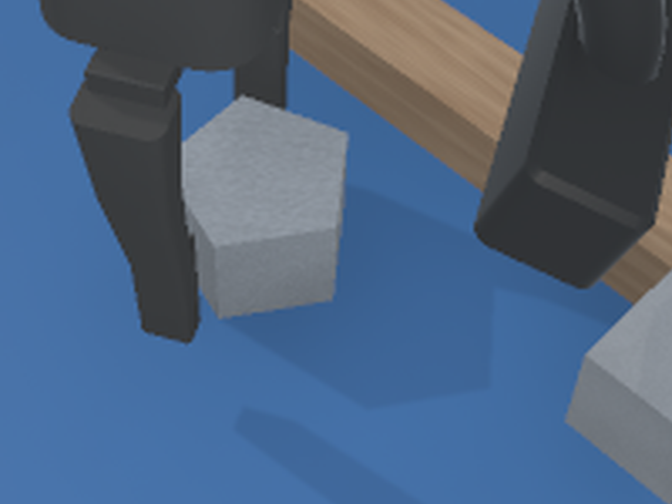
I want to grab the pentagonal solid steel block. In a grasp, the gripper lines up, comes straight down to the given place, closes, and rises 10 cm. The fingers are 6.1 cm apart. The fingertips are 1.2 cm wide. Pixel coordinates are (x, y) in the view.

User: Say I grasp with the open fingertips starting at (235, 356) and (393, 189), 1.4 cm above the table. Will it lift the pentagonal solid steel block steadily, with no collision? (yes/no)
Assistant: no
